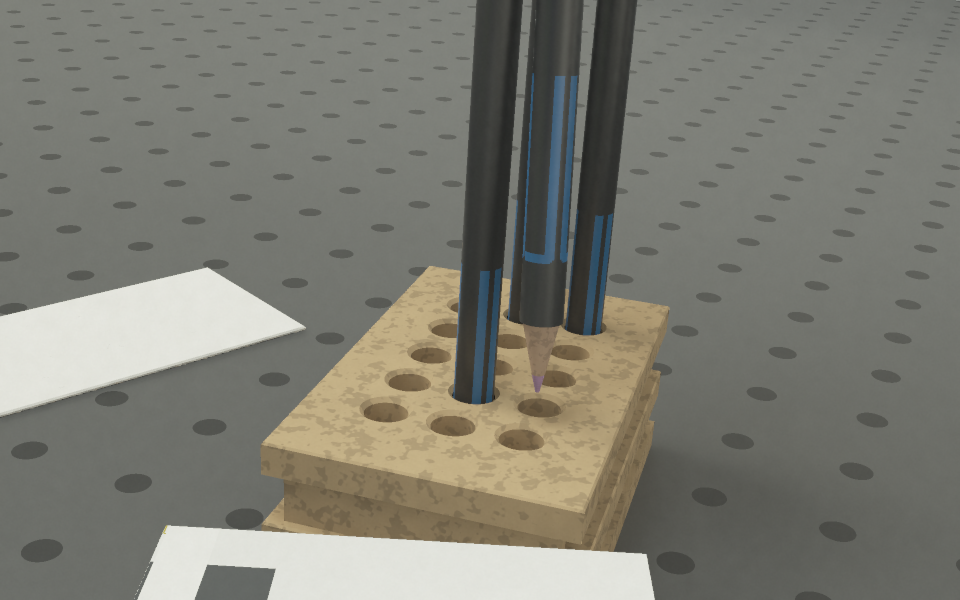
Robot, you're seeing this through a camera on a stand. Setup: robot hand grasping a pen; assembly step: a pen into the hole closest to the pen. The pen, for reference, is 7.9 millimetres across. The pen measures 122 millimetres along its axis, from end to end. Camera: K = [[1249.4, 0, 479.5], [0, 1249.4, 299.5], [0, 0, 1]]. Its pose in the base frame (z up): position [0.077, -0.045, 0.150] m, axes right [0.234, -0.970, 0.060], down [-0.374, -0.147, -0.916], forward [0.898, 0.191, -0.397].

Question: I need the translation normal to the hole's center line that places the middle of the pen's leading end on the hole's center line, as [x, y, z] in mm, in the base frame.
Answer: [-3.3, 1.6, 0.0]
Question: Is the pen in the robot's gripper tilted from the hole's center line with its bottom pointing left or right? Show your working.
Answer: Bottom at [537, 391]
50 mm back along its center line: [553, 116]
If it were straight, that would be at [560, 124]
The difference has a component of 8.2 px left
At about 5.94 px/mm, that's 8.2 / 5.94 = 1.4 mm
Its tail end leans asin(1.4 / 50) = 2° that way, so its bottom points right
Final answer: right
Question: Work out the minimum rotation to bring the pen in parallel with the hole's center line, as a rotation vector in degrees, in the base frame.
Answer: [3, -7, 0]
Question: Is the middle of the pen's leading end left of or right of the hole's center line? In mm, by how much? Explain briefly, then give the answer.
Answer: Bottom at [537, 391], hole at [521, 436]
Gap along the axis ≈ 7.9 mm
Pushed straight in, it lands at [533, 429]
Its miss has a component of 11.4 px right
Scale that way ≈ 5.46 px/mm
Offset = 11.4 / 5.46 = 2.1 mm
Final answer: 2.1 mm right
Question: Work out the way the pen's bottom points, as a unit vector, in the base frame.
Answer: [-0.12, -0.05, -0.99]
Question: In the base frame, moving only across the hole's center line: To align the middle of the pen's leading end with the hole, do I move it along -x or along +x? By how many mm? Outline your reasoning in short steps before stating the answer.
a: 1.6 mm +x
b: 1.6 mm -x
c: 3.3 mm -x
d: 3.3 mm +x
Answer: Move right ≈ -2.1 mm, along [0.16, -0.99, 0.00]
Move farther from the camera ≈ -3.0 mm, along [0.99, 0.16, 0.00]
x: -2.1 × 0.16 + -3.0 × 0.99 = -3.3 mm
Final answer: c
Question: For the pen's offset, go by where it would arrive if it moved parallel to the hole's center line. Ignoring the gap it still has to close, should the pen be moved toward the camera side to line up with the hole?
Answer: Yes
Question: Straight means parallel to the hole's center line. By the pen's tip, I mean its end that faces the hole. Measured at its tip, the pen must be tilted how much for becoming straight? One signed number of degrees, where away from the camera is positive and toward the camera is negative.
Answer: +7°
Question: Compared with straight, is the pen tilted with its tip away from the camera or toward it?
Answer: It's tilted with its tip toward the camera.
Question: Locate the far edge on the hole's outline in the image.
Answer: [522, 425]
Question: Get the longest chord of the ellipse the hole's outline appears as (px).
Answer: 46
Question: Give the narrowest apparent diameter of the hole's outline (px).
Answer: 23
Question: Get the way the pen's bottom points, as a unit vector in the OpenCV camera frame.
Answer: [-0.04, 0.96, 0.28]
